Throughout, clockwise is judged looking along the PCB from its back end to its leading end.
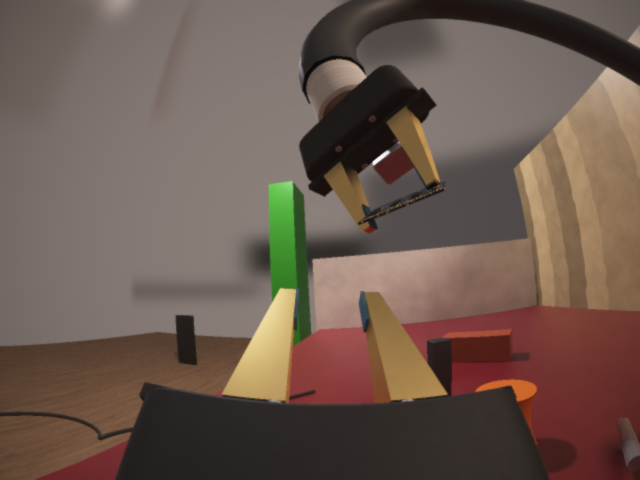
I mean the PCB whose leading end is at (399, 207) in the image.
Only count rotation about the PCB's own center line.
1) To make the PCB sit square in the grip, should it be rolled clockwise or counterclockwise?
Clockwise
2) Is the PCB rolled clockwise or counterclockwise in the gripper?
Counterclockwise
